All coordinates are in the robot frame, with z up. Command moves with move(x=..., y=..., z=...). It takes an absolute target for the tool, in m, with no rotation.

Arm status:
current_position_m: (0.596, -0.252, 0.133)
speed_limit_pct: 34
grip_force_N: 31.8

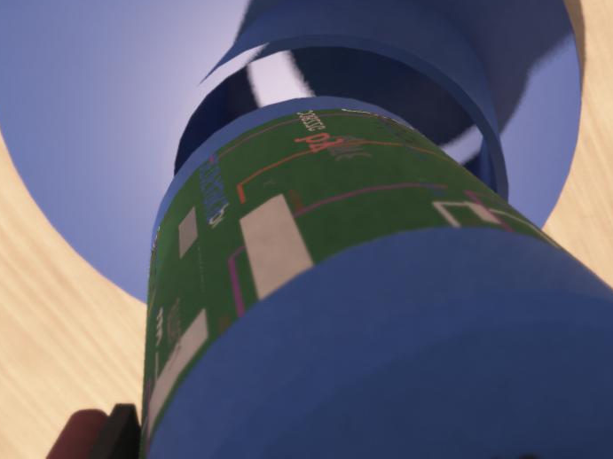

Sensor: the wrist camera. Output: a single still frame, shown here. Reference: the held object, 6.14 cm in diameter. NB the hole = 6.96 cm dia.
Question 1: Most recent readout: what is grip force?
31.8 N
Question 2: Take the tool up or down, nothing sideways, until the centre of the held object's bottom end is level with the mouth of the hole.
move(x=0.596, y=-0.252, z=0.121)
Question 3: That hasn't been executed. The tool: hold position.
move(x=0.596, y=-0.252, z=0.133)
